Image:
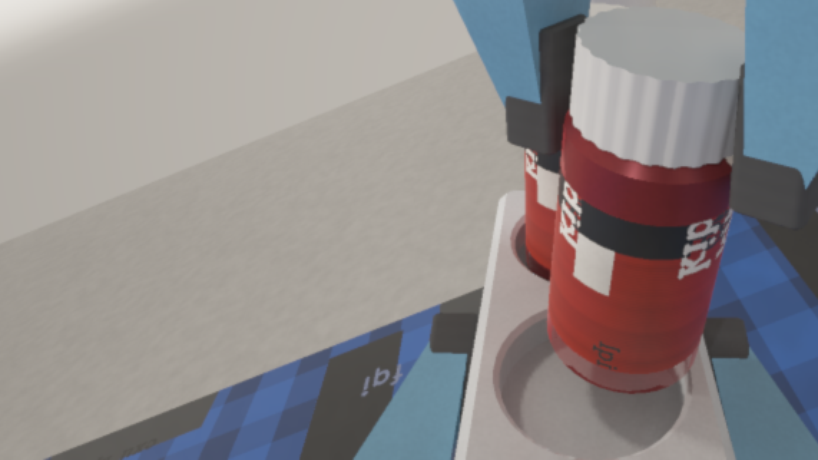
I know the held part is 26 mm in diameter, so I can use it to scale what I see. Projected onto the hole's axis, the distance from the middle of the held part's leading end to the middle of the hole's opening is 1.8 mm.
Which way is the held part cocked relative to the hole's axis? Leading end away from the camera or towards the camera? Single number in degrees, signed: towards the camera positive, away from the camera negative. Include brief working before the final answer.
Leading end at (620, 335)
50 mm back along its center line: (662, 79)
If it were straight, that would be at (636, 66)
The difference has a component of 10.6 px towards the camera
At about 2.6 px/mm, that's 10.6 / 2.6 = 4.1 mm
Its tail end leans asin(4.1 / 50) = 5° that way, so its leading end points away from the camera
Answer: -5

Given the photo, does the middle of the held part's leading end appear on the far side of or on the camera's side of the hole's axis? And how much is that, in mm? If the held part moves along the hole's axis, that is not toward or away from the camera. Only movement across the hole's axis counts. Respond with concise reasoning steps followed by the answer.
Leading end at (620, 335), hole at (591, 370)
Gap along the axis ≈ 1.8 mm
Pushed straight in, it lands at (620, 342)
Its miss has a component of 30.2 px away from the camera
Scale that way ≈ 4.5 px/mm
Offset = 30.2 / 4.5 = 6.7 mm
Answer: 6.7 mm to the far side

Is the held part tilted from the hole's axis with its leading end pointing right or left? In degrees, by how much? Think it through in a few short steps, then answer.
Leading end at (620, 335)
50 mm back along its center line: (662, 79)
If it were straight, that would be at (636, 66)
The difference has a component of 26.1 px right
At about 7.19 px/mm, that's 26.1 / 7.19 = 3.6 mm
Its tail end leans asin(3.6 / 50) = 4° that way, so its leading end points left
Answer: 4° left
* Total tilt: 6°
